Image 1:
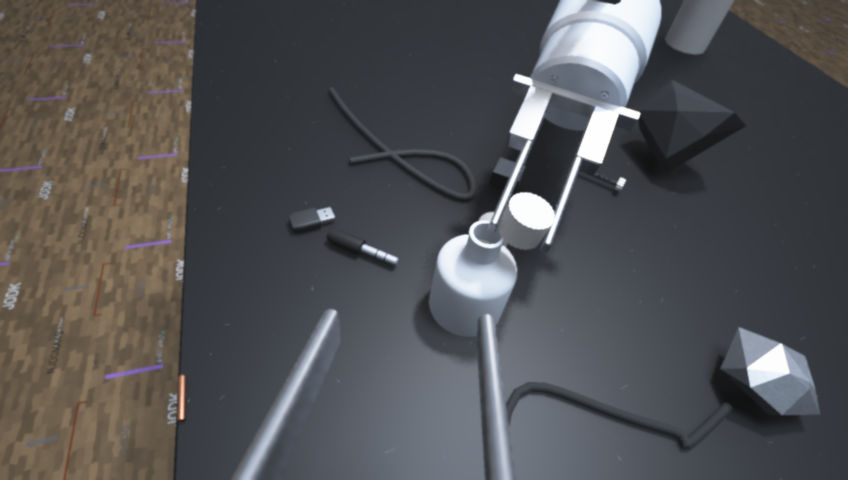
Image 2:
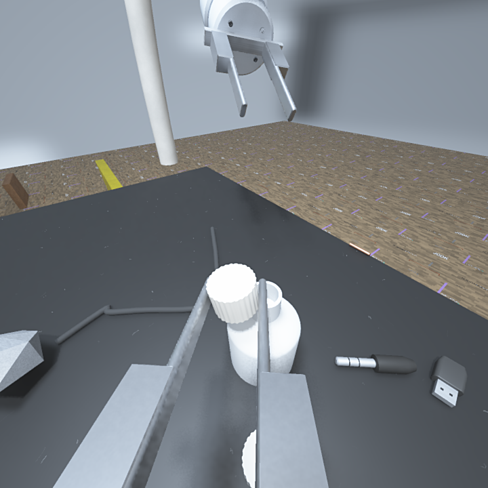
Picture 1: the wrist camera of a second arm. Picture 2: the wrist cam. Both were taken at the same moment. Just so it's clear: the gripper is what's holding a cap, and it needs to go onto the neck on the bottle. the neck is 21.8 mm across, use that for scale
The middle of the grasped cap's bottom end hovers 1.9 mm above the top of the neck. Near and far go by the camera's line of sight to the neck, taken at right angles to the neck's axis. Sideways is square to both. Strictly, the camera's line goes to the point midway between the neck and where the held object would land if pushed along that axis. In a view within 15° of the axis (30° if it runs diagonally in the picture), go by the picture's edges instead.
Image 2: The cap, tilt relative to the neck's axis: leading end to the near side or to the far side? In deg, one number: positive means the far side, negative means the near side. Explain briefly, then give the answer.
If it were straight, the cap would be seen about 37° from end-on
It's seen about 37° from end-on
Its top leans 37 - 37 = 0°
Answer: 0
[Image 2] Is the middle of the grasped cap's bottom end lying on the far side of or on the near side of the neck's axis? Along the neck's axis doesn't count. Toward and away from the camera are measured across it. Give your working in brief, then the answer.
Image 2: leading end at (236, 302), neck at (265, 293)
Image 1: leading end at (519, 231), neck at (487, 233)
Let g be the gap along the axis, d the offset away from image 2's camera, and s the offset to the right in image 2
s ≈ -17.7 mm
In image 2 it looks -6.9 mm out along the axis: 0.63 g + 0.77 d + 0.08 s = -6.9
In image 1 it looks 6.9 mm out along the axis: 0.69 g - 0.72 d + 0.04 s = 6.9
Solving: g = 1.9 mm, d = -8.7 mm
Answer: near side
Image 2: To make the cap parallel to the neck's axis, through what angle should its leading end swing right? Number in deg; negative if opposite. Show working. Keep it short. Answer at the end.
Leading end at (236, 302)
10 mm back along its center line: (233, 292)
If it were straight, that would be at (236, 292)
The difference has a component of 2.1 px left
At about 1.72 px/mm, that's 2.1 / 1.72 = 1.2 mm
Its top leans asin(1.2 / 10) = 7° that way, so its leading end points right
Answer: -7
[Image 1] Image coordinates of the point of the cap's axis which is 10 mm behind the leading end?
(525, 221)
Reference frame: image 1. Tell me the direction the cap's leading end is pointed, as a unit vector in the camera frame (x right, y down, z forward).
[-0.22, 0.61, 0.76]
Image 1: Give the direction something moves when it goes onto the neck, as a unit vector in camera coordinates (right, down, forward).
[-0.10, 0.65, 0.75]
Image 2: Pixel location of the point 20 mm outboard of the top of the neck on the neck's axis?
(266, 271)
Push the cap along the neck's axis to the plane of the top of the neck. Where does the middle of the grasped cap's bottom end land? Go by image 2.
(236, 304)
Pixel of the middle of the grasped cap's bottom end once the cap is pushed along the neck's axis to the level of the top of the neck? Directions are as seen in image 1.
(518, 233)
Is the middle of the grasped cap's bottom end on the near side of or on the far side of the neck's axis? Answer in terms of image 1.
far side
